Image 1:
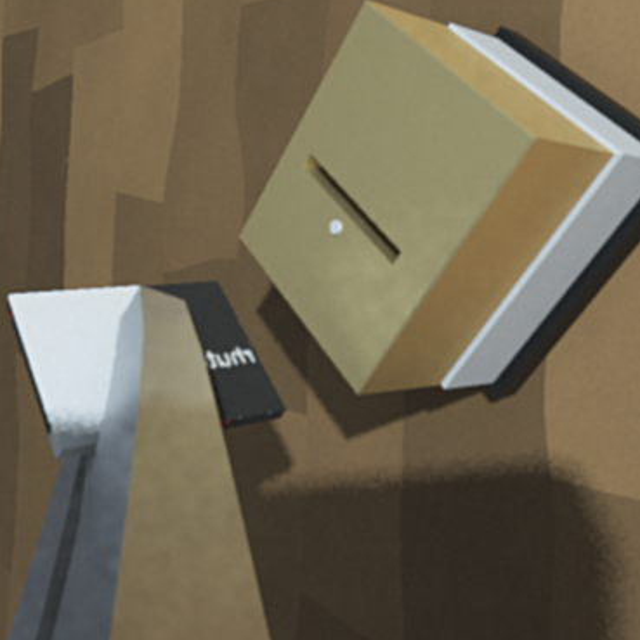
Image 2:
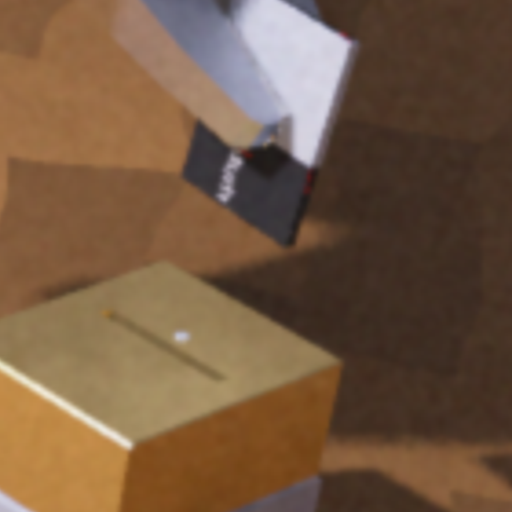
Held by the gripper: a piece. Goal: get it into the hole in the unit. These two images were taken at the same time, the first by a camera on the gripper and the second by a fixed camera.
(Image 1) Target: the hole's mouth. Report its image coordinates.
(349,206)
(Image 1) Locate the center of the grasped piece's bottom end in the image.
(248,345)
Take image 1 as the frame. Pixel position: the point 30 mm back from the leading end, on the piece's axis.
(46,370)
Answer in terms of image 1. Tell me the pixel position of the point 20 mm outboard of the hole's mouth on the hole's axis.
(245,196)
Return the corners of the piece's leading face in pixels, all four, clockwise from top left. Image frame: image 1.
(218,280), (287,409), (281,418), (213,290)
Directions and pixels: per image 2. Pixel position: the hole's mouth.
(163,345)
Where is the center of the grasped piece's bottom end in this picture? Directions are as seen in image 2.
(236,212)
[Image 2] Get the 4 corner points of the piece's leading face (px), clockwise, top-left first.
(179,177), (189,176), (294,247), (284,249)
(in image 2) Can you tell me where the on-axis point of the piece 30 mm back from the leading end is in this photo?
(294,22)
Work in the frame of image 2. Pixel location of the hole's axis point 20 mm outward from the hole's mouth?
(185,221)
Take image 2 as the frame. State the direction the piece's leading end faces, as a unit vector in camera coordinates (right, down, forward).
[-0.21, 0.80, 0.57]
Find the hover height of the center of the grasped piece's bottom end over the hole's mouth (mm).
13 mm
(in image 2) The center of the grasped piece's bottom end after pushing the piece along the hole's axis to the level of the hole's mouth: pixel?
(221,288)
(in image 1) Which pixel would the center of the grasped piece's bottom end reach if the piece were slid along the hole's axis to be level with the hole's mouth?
(312,342)
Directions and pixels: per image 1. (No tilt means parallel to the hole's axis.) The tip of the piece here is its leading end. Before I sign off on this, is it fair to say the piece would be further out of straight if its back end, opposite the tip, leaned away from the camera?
Yes
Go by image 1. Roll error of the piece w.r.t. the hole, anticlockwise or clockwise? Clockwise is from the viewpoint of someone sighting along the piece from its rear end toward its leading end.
clockwise
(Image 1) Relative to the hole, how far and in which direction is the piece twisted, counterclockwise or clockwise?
It's twisted 5° clockwise.
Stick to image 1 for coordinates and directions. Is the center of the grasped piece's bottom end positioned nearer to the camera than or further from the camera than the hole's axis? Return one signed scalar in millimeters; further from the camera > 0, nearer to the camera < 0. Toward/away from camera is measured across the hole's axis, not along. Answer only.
8
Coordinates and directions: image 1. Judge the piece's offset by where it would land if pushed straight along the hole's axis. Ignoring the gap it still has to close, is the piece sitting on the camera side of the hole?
No
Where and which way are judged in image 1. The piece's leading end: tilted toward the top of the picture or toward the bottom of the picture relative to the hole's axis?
up
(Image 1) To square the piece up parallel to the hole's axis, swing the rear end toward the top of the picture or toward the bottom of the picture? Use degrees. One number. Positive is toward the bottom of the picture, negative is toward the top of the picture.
-4
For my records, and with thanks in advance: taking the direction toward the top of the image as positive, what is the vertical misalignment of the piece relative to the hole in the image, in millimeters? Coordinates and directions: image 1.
-21 mm
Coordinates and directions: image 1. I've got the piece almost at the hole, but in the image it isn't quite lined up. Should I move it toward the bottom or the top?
top
